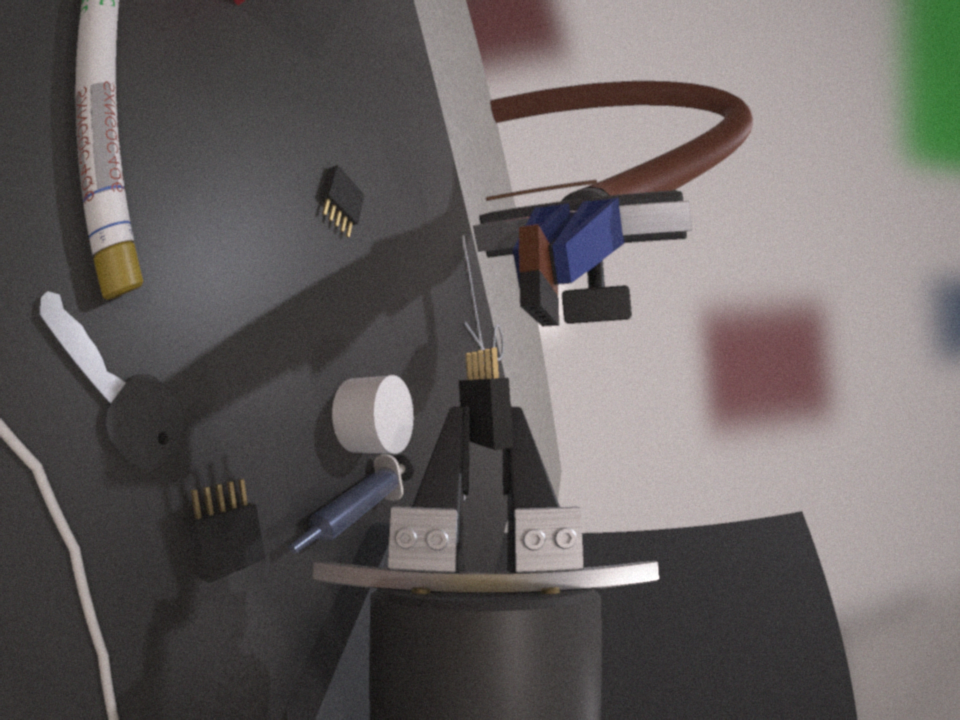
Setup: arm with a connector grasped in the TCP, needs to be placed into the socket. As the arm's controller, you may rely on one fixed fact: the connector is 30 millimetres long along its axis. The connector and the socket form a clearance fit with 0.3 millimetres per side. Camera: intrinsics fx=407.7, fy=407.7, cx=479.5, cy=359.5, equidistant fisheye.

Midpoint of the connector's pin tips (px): [479, 350]
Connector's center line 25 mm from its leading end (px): [484, 428]
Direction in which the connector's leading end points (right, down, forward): [-0.07, -1.00, 0.04]
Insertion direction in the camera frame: [0.02, -0.99, 0.14]
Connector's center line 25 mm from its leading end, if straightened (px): [478, 429]
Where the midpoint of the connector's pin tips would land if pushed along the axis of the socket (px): [480, 322]
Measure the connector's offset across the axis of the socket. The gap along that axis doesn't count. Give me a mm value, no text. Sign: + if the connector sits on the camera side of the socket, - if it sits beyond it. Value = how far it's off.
-8.1
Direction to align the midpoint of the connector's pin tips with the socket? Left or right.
Right
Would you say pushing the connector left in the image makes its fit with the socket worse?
Yes
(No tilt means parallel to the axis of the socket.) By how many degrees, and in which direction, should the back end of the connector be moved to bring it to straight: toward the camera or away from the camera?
6°, toward the camera
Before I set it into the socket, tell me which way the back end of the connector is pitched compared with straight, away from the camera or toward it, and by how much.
Away from the camera by 6°
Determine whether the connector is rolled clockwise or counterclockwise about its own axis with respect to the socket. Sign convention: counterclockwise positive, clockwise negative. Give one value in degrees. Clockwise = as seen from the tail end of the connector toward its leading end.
-45
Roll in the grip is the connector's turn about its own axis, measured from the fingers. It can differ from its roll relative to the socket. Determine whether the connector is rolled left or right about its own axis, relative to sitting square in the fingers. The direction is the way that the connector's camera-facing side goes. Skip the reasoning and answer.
Right
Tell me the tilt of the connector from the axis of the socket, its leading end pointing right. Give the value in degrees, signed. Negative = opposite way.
-4
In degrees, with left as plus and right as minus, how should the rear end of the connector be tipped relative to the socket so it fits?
+4°
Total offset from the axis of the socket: 20.8 mm
